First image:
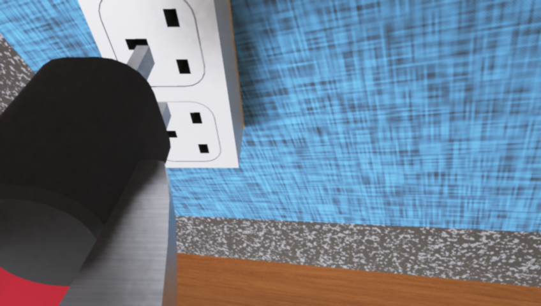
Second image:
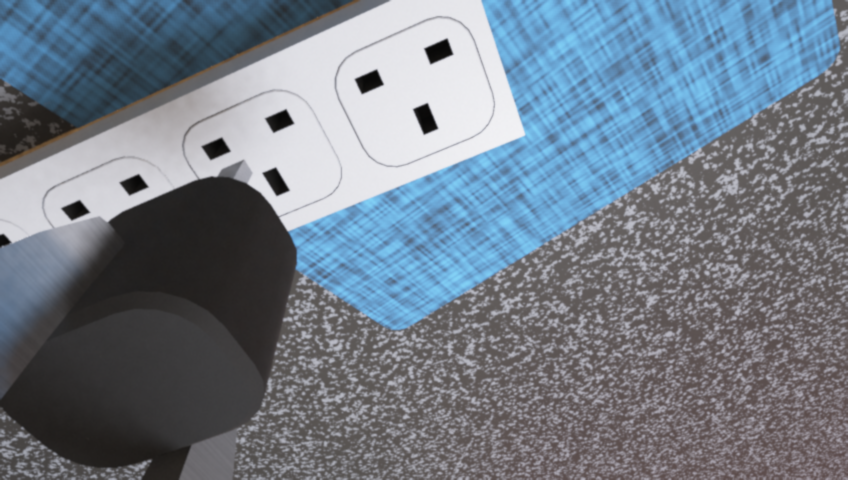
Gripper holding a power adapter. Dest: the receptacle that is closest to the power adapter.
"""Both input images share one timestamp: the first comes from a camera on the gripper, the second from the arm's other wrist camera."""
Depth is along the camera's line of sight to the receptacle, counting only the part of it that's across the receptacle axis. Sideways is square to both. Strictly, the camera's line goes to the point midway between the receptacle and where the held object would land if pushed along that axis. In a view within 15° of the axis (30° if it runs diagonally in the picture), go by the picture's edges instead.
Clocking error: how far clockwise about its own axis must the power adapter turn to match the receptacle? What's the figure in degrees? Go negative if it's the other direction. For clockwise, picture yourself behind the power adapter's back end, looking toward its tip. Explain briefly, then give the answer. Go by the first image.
Across its tip, its midline runs from (94, 83) to (161, 82)
Matched to the receptacle, that would run from (94, 83) to (161, 82)
So it's rolled about 0°
Answer: 0

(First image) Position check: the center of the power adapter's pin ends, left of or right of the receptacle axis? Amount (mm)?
2.2 mm left

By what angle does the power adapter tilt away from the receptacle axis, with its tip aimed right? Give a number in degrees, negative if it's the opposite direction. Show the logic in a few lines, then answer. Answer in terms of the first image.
Tip at (128, 83)
50 mm back along its center line: (64, 206)
If it were straight, that would be at (64, 206)
The difference has a component of 0.0 px right
At about 4.63 px/mm, that's 0.0 / 4.63 = 0.0 mm
Its back end leans asin(0.0 / 50) = 0° that way
Answer: 0

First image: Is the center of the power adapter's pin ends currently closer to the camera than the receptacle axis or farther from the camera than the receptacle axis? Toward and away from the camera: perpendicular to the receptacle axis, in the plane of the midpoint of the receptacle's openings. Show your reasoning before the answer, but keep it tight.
The first image: tip at (128, 83), receptacle at (155, 44)
The second image: tip at (220, 217), receptacle at (264, 161)
Let g be the gap along the axis, d the offset away from the first image's camera, and s the offset to the right in the first image
s ≈ -2.2 mm
In the first image it looks 15.9 mm out along the axis: 0.57 g + 0.82 d + 0.01 s = 15.9
In the second image it looks -3.7 mm across the axis (right is positive): 0.96 d - 0.27 s = -3.7
Solving: g = 34.4 mm, d = -4.5 mm
Answer: closer
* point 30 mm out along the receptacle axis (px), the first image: (133, 87)
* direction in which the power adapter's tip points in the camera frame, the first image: [0.03, -0.73, 0.69]
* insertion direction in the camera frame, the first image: [0.03, -0.73, 0.69]
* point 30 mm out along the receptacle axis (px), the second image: (243, 205)
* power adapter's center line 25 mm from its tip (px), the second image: (191, 270)
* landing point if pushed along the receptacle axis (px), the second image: (248, 165)
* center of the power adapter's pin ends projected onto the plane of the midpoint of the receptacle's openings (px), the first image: (154, 33)

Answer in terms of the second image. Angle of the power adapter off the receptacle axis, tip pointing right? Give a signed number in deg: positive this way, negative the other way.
0

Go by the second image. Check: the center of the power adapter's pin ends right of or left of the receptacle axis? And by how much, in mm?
3.6 mm left

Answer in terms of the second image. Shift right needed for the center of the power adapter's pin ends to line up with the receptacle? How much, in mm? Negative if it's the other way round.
3.6

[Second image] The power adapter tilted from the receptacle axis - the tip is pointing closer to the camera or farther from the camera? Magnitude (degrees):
0°
